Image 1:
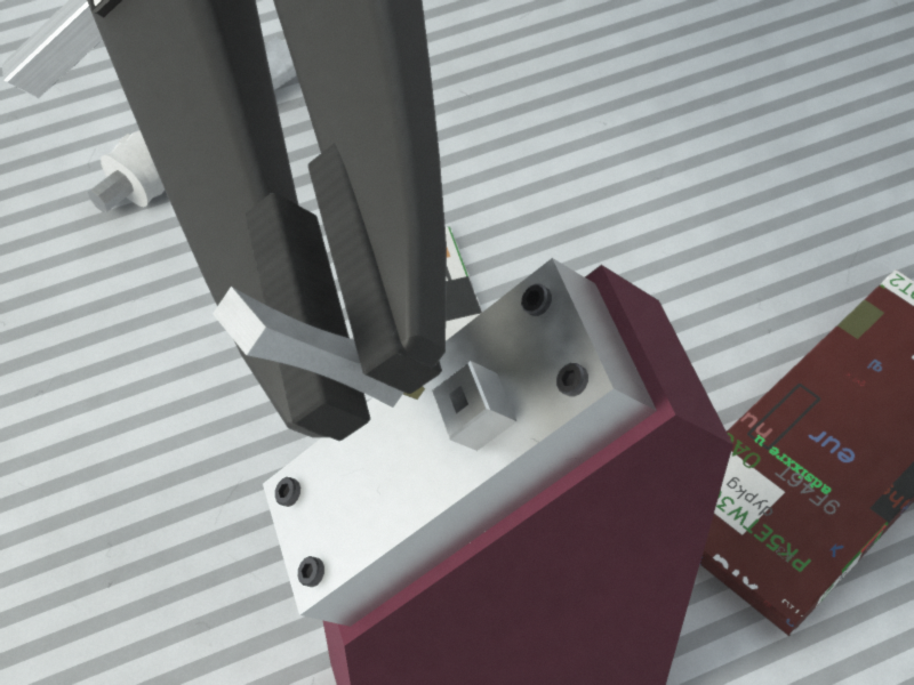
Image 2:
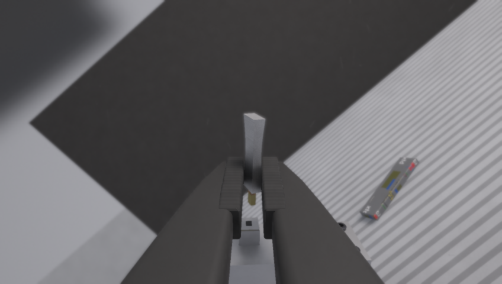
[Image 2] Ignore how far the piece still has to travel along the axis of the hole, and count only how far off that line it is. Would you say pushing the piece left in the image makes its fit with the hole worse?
No
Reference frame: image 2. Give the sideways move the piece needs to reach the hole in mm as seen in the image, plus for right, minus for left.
-1.2 mm
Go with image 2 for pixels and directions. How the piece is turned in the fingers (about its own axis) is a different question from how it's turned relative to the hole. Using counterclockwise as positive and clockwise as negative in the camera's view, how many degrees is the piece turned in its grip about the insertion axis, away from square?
+22.9°
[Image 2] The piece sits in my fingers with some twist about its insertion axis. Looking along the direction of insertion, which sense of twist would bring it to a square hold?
Clockwise
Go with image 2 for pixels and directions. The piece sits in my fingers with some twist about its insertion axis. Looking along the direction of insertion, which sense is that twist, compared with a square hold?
Counterclockwise
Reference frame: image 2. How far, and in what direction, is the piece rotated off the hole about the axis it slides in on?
19.2 degrees counterclockwise
